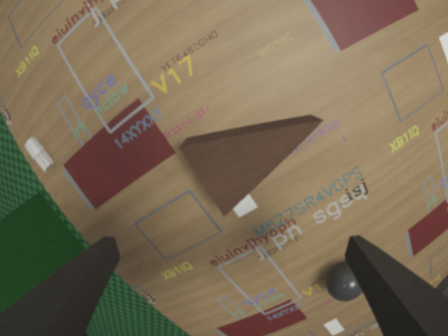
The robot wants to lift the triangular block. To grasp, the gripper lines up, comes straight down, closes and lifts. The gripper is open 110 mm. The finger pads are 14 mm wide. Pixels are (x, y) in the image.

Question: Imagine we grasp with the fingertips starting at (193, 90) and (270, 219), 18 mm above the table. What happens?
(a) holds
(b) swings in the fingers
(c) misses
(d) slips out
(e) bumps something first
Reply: a
